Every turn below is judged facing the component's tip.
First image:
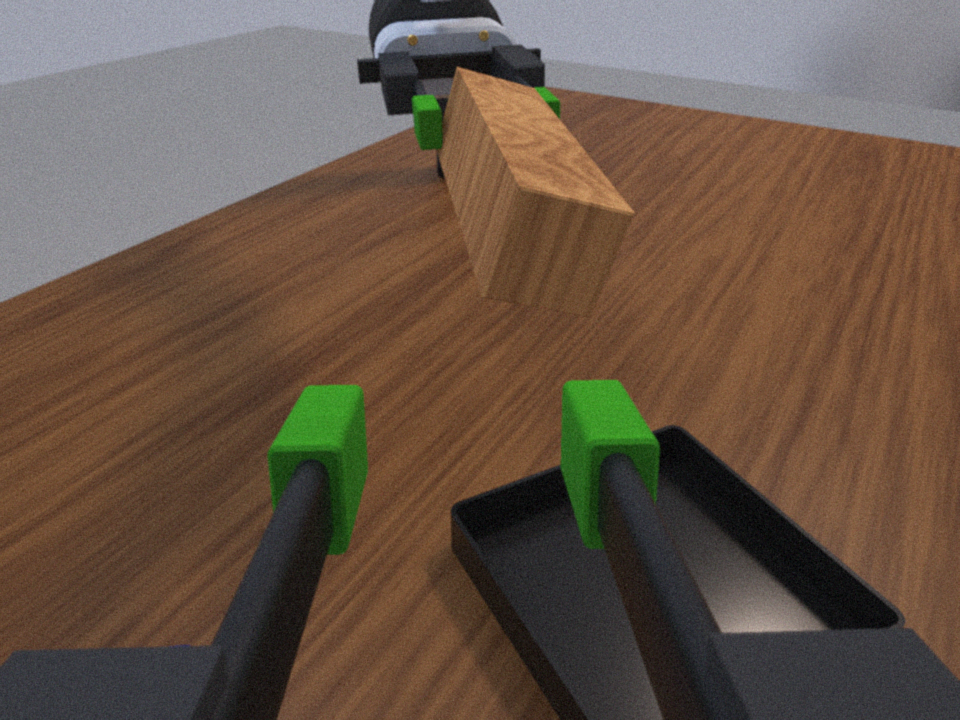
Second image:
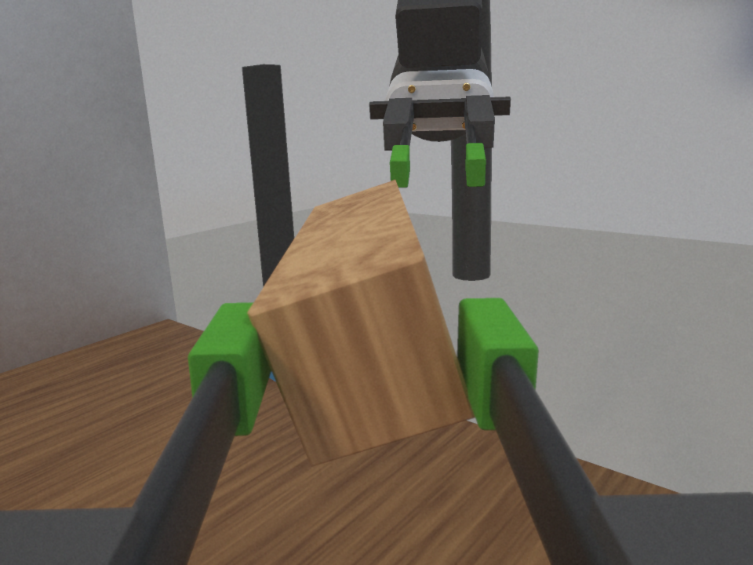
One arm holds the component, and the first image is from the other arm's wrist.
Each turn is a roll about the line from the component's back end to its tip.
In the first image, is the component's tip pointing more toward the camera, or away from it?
toward

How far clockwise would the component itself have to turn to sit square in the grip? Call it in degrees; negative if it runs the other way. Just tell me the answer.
-18
